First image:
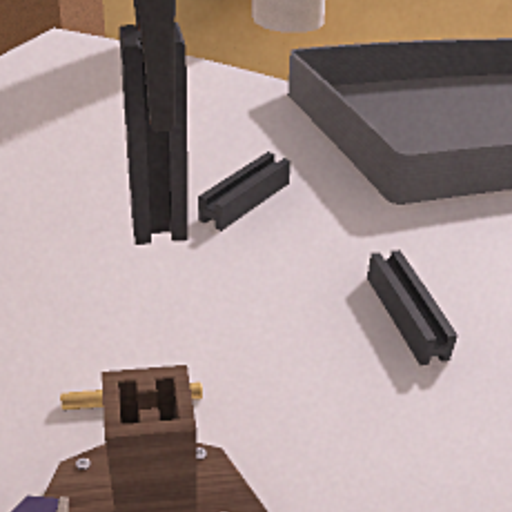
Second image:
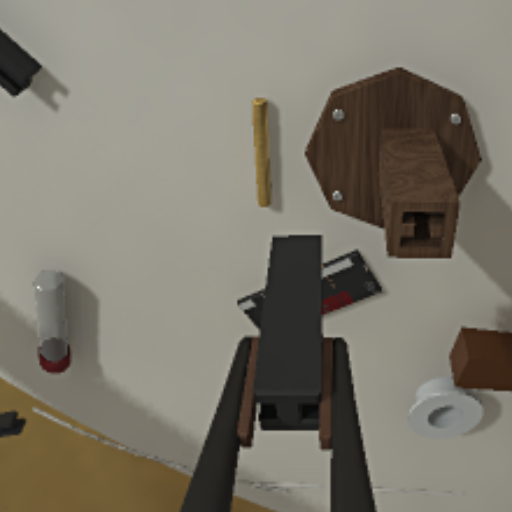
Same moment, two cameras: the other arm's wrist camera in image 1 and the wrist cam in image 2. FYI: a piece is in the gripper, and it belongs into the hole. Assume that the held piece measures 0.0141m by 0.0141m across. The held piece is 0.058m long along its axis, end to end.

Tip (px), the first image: [159, 228]
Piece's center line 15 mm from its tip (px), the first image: [157, 183]
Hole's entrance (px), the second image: [423, 231]
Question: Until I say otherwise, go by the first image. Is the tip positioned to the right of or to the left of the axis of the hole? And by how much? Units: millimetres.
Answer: 5.6 mm right
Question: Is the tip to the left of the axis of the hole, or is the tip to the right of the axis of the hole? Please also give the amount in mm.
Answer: 5.6 mm right
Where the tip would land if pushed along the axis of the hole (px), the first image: [162, 296]
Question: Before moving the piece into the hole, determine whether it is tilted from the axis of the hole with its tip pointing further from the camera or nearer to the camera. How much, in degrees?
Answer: 2 degrees further
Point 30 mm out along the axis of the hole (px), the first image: [141, 311]
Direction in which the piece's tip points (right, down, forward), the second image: [-0.04, -0.59, 0.81]
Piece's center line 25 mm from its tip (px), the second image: [294, 311]
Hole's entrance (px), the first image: [147, 399]
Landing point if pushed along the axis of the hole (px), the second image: [303, 210]
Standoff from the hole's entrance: 24.0 mm
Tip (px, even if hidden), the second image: [298, 253]
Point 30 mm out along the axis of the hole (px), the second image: [434, 287]
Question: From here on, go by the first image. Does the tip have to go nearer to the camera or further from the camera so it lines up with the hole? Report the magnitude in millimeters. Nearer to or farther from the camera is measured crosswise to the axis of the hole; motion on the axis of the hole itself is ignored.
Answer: 40.4 mm nearer
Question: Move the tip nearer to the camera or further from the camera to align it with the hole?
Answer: Nearer
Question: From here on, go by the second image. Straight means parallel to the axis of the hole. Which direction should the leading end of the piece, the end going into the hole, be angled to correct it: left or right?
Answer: right
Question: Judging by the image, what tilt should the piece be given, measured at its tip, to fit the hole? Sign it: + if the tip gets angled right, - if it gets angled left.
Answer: 2°
